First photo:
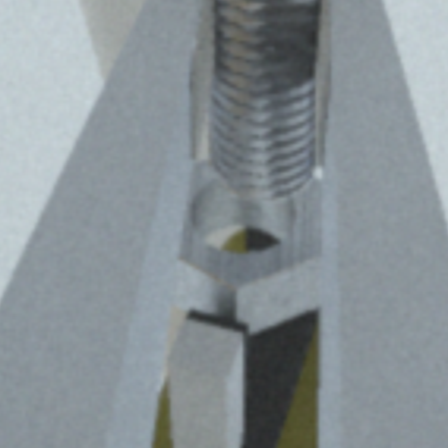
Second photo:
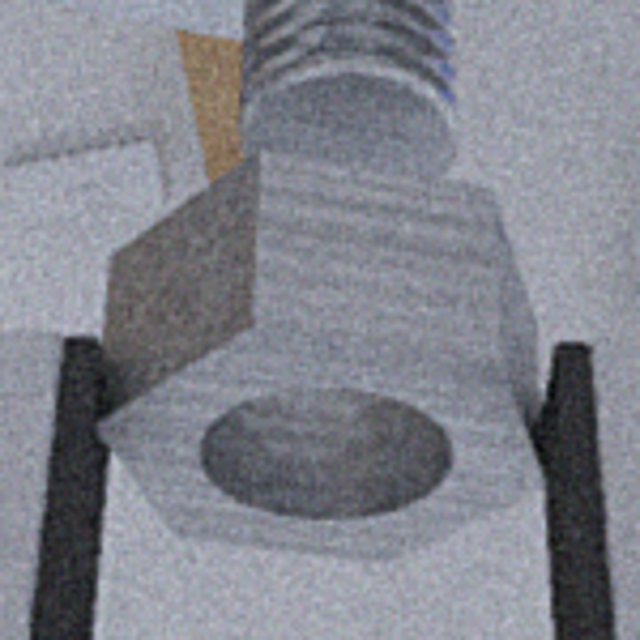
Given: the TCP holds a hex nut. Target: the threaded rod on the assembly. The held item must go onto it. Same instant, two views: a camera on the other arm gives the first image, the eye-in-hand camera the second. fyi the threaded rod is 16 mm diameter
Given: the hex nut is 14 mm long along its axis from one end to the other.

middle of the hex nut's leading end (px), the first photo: [243, 211]
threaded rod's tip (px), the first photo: [262, 164]
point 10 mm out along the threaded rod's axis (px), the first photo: [260, 208]
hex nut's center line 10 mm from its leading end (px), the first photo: [242, 250]
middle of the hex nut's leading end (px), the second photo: [328, 286]
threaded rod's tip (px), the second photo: [348, 146]
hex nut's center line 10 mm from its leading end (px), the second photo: [327, 410]
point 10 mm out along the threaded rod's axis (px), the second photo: [348, 260]
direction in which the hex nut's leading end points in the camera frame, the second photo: [0.00, -0.84, 0.54]
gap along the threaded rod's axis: 10.3 mm
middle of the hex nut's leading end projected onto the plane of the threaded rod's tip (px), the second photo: [330, 169]
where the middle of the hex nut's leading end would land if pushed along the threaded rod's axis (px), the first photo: [244, 167]
